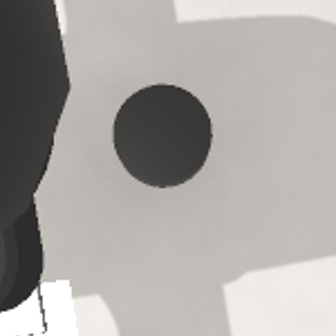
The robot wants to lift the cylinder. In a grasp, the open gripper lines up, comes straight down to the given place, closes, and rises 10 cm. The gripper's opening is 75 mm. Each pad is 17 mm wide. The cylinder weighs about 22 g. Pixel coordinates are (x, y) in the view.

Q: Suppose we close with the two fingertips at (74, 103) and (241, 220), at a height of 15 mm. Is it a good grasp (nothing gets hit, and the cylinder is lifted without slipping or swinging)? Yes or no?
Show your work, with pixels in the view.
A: Way in: clear.
The fingers overlap it by 10 mm from their tips.
Width at the pads: 35 mm
Once gripped, the pads press on it head-on.
Weight: about 22 g
Center of mass: (162, 137), 9 mm horizontally from the middle of where it's gripped
The pads can hold that.
Answer: Yes
